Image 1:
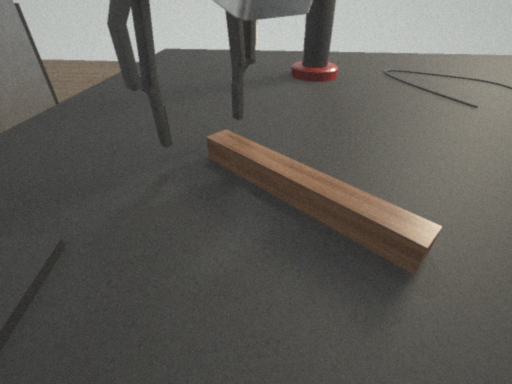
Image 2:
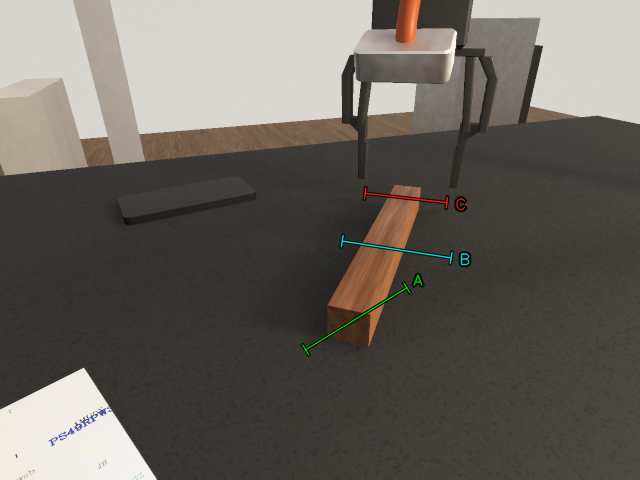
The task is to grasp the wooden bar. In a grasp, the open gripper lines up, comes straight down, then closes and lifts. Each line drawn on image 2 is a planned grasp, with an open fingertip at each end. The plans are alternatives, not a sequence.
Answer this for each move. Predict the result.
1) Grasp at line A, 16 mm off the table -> A finger catches its edge, and pushes it aside.
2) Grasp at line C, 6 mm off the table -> The fingers miss it, and close on air.
